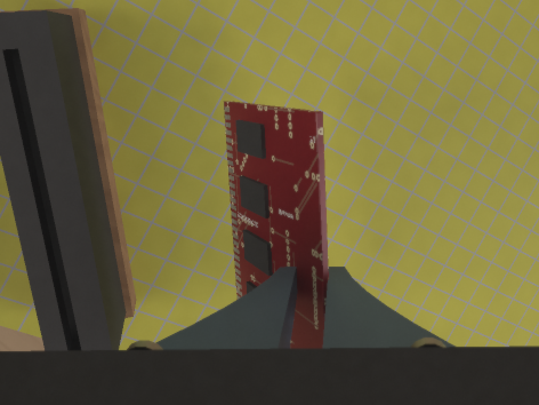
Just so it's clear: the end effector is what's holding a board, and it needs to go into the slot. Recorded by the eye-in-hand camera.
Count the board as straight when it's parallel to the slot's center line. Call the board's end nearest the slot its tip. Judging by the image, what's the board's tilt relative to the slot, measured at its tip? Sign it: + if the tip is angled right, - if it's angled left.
-16°
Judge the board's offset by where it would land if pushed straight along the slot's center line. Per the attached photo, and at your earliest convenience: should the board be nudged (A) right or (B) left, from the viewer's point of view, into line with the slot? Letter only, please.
B
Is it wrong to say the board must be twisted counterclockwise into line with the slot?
No
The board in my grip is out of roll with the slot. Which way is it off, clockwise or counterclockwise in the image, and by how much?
Clockwise, by 4°.
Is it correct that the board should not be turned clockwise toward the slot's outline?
Yes
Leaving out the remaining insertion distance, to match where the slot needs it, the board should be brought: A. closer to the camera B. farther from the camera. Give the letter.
A
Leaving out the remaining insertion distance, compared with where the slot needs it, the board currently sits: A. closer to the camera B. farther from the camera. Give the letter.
B
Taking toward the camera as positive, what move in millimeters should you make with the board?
1 mm
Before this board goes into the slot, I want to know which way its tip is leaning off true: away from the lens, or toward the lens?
Away from the lens
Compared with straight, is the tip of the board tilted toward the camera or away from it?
The tip is tilted 7° away from the camera.
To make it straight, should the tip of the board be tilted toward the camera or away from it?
The tip should be tilted 7° toward the camera.
